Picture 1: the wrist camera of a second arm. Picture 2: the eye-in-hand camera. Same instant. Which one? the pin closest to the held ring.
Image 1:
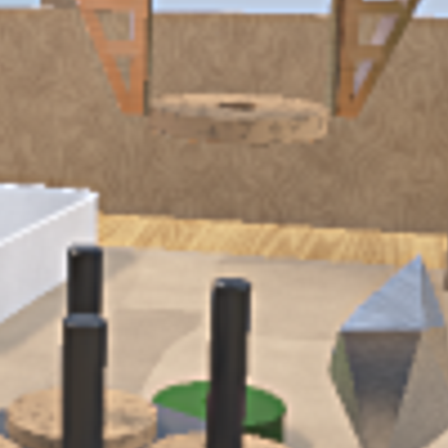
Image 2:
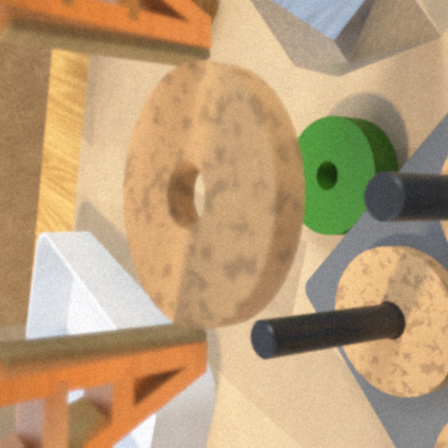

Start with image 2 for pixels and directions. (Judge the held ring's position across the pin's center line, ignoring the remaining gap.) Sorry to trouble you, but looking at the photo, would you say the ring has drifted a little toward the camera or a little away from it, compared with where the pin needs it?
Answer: away

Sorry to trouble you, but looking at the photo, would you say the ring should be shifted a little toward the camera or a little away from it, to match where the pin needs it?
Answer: toward

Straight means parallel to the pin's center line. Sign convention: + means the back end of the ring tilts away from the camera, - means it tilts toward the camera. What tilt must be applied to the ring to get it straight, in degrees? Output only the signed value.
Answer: +3
